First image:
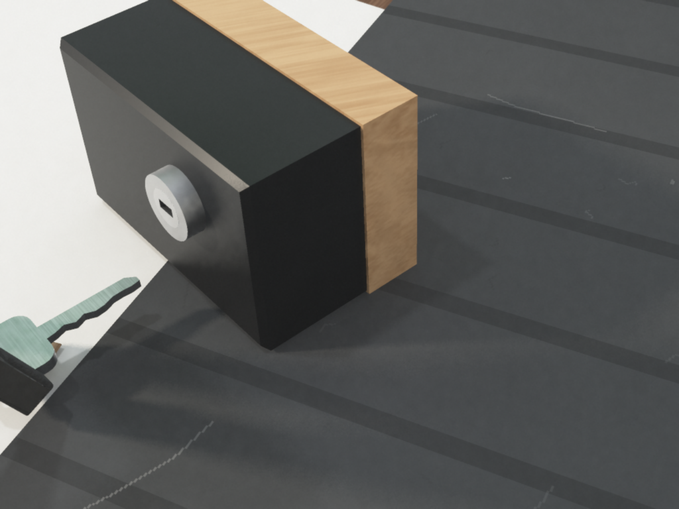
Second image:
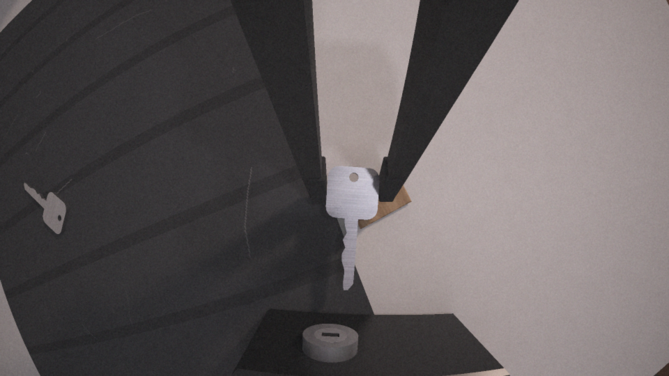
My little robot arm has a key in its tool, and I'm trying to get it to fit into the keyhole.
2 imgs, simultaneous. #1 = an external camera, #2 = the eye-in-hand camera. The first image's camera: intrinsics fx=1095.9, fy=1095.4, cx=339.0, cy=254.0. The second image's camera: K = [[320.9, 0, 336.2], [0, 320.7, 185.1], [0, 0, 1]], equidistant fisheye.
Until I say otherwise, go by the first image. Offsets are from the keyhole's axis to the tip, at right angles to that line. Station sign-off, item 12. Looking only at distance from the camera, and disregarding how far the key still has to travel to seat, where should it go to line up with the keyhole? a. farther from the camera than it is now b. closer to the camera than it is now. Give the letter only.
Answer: b

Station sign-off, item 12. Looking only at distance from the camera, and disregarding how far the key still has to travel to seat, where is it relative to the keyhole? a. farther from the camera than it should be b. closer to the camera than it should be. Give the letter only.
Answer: a

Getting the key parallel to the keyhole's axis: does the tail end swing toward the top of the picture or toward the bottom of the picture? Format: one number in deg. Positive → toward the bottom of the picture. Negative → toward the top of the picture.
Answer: -1

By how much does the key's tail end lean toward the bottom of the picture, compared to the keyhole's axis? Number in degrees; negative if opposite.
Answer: 1

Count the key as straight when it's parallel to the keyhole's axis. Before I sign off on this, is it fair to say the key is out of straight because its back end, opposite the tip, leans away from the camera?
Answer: Yes

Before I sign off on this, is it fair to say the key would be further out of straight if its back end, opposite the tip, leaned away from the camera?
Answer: Yes

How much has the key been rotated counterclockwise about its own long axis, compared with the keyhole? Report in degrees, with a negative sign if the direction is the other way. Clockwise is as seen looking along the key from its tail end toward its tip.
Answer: 0
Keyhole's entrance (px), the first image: (166, 208)
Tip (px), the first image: (138, 281)
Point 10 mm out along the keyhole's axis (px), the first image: (135, 224)
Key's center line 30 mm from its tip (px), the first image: (47, 334)
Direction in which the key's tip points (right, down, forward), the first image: [0.78, -0.48, 0.41]
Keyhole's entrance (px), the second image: (330, 334)
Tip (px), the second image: (345, 289)
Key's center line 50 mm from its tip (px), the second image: (353, 175)
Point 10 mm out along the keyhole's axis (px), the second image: (331, 310)
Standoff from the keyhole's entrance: 10.3 mm
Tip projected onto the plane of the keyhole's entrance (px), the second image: (344, 310)
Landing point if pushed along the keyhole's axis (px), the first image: (168, 264)

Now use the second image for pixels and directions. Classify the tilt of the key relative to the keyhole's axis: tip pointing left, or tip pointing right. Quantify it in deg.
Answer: Left, 1°

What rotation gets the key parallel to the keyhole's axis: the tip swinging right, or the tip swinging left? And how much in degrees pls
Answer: Right, 1°
